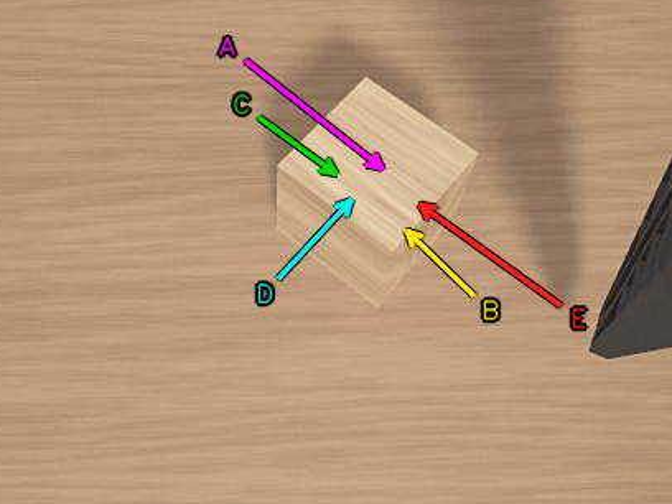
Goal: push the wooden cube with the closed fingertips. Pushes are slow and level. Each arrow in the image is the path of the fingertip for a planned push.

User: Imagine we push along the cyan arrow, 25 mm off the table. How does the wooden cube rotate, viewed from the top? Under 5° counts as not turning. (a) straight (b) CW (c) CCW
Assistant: a
